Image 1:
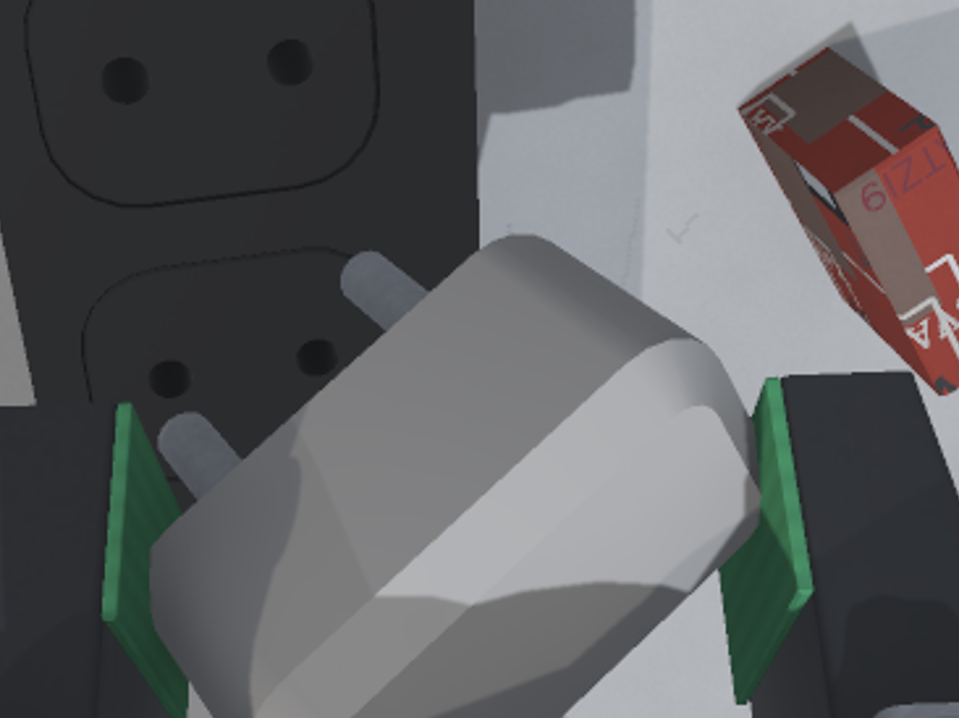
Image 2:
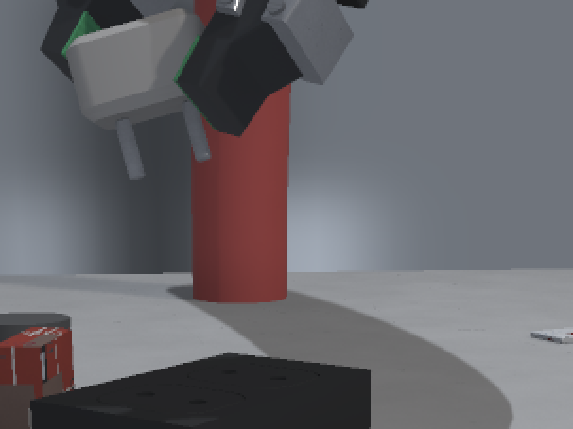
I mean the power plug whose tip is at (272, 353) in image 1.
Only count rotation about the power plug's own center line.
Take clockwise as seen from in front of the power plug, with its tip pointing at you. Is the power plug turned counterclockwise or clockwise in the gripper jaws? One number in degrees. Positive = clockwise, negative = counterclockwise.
28
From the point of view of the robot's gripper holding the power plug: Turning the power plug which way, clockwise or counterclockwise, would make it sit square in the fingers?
clockwise
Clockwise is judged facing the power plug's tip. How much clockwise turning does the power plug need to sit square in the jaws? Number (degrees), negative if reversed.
-28
